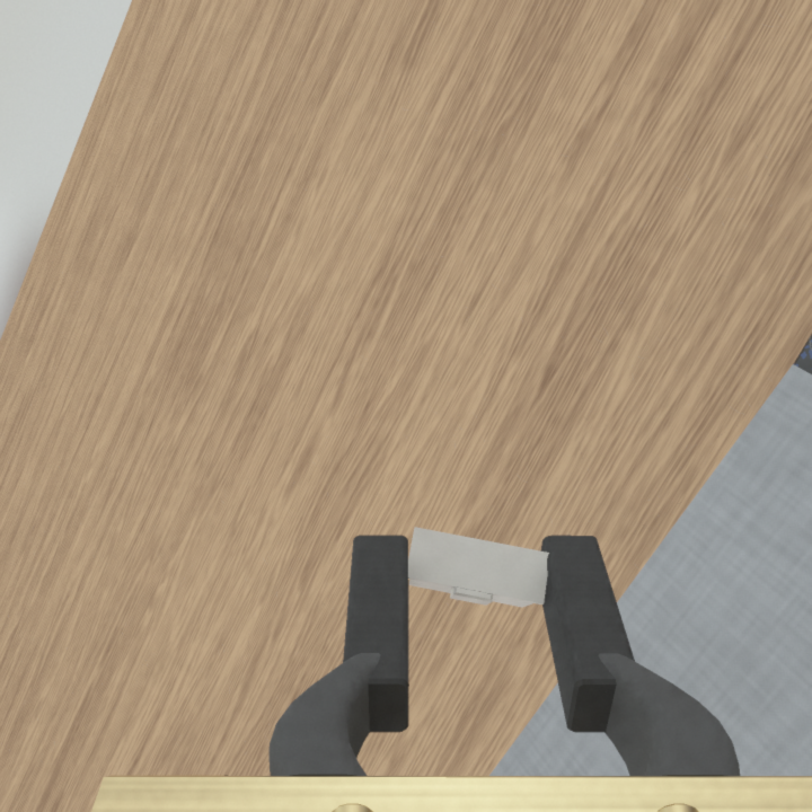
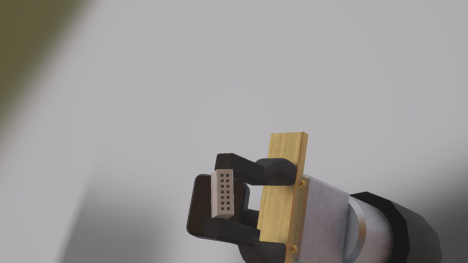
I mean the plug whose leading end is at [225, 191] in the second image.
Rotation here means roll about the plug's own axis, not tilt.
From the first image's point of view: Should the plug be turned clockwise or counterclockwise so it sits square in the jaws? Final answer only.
Counterclockwise
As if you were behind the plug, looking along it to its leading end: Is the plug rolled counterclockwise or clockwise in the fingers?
Clockwise
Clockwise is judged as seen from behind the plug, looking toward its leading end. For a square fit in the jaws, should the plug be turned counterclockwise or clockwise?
Counterclockwise
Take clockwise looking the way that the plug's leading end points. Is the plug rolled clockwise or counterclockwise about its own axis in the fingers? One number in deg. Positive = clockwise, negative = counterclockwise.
+10.8
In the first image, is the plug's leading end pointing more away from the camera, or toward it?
Away
